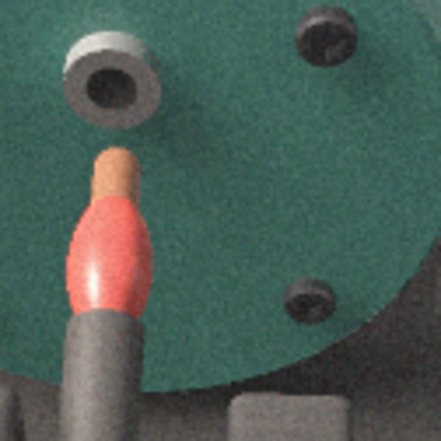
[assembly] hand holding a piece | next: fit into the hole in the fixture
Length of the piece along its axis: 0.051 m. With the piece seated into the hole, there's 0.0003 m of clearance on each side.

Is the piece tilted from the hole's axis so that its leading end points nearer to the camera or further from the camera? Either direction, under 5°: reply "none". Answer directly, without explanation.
Nearer

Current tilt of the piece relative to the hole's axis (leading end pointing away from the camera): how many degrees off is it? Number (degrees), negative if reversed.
-9

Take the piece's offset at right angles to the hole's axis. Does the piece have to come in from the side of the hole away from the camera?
No

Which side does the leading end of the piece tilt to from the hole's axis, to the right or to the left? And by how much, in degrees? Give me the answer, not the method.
1° left
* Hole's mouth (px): x=112, y=89
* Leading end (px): x=118, y=160
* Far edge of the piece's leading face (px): x=117, y=172
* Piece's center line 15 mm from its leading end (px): x=107, y=308
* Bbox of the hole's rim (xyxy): [86, 69, 137, 110]
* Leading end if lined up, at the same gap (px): x=103, y=169
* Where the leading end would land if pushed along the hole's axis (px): x=126, y=81
